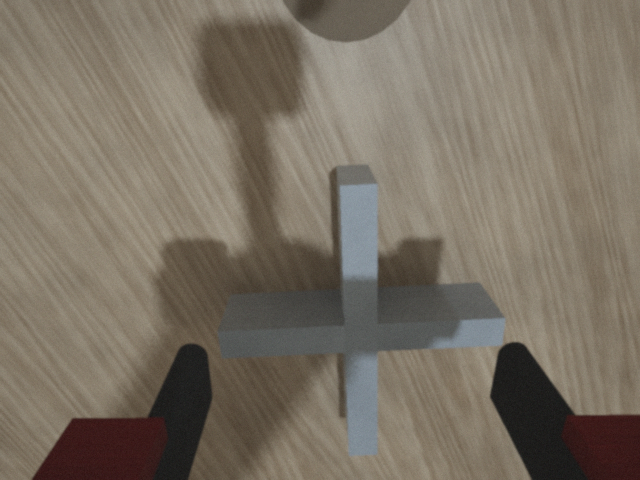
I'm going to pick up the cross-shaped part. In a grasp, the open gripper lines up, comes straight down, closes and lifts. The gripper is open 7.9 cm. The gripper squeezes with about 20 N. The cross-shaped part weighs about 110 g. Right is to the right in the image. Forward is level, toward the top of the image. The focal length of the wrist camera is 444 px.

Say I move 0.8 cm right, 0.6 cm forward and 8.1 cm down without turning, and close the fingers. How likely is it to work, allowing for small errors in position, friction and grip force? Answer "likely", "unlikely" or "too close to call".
likely

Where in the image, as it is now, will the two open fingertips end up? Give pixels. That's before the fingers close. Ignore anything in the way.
(268, 241) and (446, 241)

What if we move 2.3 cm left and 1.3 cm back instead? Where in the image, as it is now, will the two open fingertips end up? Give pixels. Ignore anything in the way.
(136, 410) and (407, 408)

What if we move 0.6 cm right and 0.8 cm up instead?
(226, 393) and (525, 391)

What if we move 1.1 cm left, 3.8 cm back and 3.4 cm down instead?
(210, 394) and (415, 393)
